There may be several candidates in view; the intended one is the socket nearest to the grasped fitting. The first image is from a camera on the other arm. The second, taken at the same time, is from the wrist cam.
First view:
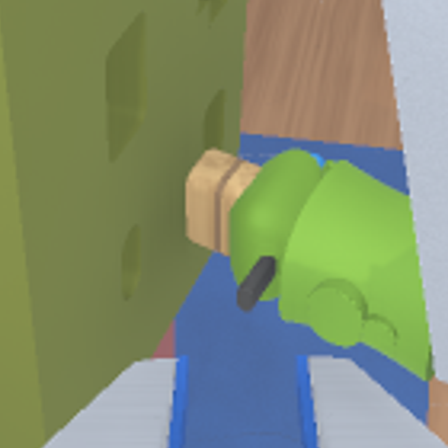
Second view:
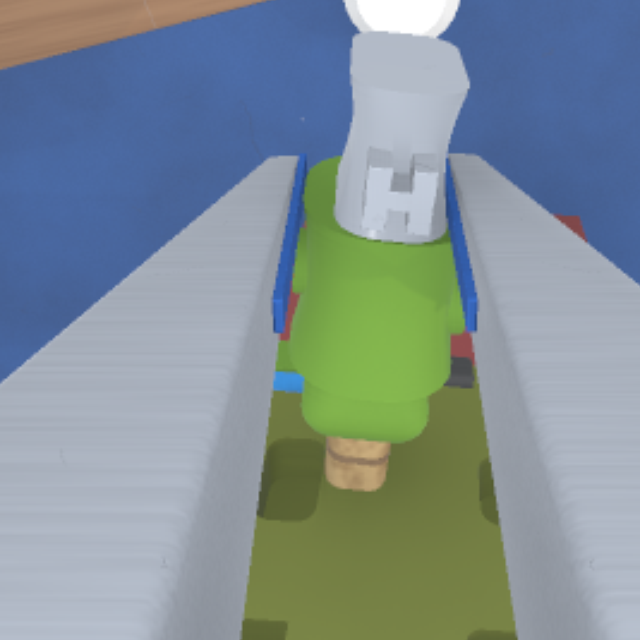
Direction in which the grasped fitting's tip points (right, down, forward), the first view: [-0.87, -0.36, 0.33]
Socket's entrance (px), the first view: [213, 136]
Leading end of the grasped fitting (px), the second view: [355, 451]
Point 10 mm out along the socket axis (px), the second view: [288, 429]
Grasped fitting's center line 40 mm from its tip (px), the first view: [406, 278]
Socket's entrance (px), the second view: [290, 477]

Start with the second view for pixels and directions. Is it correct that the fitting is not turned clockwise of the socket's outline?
Yes

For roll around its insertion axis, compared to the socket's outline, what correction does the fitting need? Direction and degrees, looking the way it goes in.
Clockwise 4.3°
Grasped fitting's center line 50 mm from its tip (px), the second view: [389, 192]
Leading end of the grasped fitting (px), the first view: [199, 194]

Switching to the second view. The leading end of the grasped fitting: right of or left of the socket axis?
Right

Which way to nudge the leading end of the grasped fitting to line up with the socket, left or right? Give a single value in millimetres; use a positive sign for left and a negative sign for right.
11.2
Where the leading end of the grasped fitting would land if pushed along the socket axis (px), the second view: [355, 459]

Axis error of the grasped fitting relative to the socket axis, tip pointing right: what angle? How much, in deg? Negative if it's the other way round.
-7.2

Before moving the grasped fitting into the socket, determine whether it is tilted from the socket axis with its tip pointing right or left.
Left
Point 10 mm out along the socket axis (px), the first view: [264, 150]

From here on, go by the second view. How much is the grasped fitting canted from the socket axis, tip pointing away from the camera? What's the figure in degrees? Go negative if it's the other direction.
0.8

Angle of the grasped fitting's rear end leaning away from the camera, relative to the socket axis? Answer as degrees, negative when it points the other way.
-0.8

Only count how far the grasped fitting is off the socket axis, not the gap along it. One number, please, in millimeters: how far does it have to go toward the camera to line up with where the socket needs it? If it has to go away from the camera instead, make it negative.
+3.1 mm

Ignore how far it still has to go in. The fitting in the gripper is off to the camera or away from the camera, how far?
Away from the camera, 3.1 mm.
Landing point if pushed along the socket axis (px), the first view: [190, 191]
